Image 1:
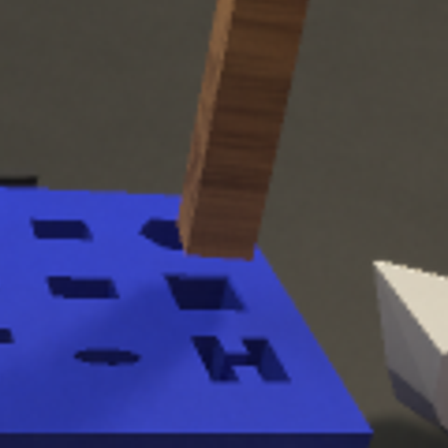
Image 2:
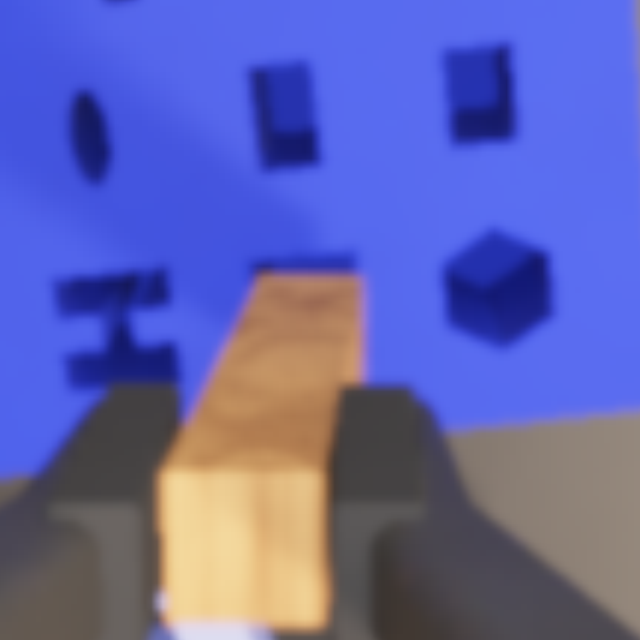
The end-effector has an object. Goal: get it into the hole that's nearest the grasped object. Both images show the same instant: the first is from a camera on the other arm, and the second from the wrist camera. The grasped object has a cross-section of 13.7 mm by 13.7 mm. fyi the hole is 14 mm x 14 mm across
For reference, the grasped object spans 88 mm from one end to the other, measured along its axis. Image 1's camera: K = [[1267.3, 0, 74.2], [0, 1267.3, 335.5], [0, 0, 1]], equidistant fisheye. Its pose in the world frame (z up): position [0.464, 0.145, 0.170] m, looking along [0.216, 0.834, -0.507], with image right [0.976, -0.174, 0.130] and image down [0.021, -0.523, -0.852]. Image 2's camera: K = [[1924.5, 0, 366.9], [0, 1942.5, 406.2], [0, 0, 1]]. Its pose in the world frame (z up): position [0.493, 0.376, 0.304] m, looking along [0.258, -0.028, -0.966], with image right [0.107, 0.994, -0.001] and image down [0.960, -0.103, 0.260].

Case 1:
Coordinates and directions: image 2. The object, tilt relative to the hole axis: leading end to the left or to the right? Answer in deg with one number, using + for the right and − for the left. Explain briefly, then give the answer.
Leading end at [312, 328]
50 mm back along its center line: [280, 431]
If it were straight, that would be at [299, 435]
The difference has a component of 18.9 px to the left
At about 9.57 px/mm, that's 18.9 / 9.57 = 2.0 mm
Its tail end leans asin(2.0 / 50) = 2° that way, so its leading end points to the right
Answer: +2
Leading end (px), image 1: [213, 241]
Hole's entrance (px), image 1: [205, 291]
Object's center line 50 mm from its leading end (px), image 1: [260, 9]
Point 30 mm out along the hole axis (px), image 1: [232, 158]
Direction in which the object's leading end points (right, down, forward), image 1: [-0.13, 0.83, 0.54]
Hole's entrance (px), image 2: [307, 310]
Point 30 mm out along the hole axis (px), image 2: [299, 363]
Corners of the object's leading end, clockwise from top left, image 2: [259, 275], [365, 276], [365, 380], [261, 379]
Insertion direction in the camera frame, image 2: [0.00, -0.26, 0.97]
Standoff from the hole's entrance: 11.1 mm
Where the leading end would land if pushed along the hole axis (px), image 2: [315, 310]
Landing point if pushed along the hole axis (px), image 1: [204, 289]

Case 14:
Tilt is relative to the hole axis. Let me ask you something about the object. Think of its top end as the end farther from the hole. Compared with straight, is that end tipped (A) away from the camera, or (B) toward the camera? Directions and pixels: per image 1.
B

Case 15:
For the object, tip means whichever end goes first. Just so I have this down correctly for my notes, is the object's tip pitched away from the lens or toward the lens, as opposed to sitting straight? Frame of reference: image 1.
Away
